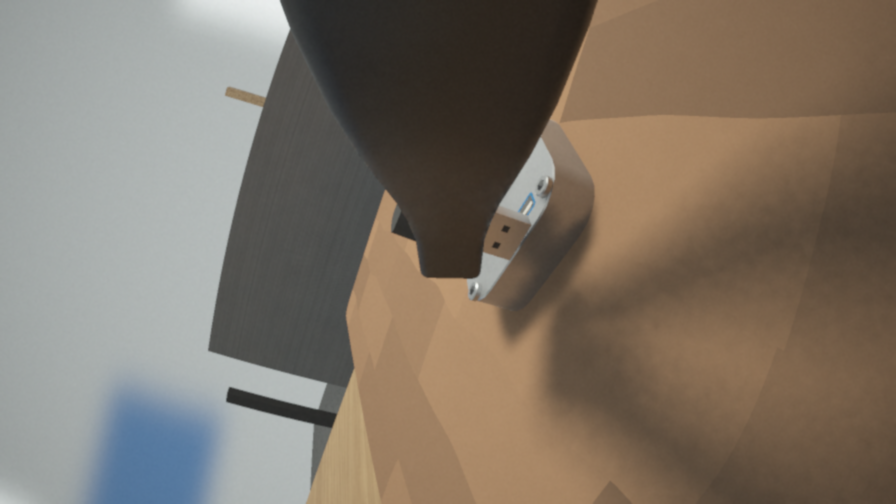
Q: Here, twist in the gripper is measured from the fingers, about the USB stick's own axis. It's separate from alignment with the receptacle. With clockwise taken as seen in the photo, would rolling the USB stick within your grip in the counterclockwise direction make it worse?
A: Yes

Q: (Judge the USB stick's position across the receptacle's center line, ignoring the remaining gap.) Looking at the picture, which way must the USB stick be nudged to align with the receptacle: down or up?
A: Up

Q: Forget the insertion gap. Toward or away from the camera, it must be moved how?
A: Away from the camera
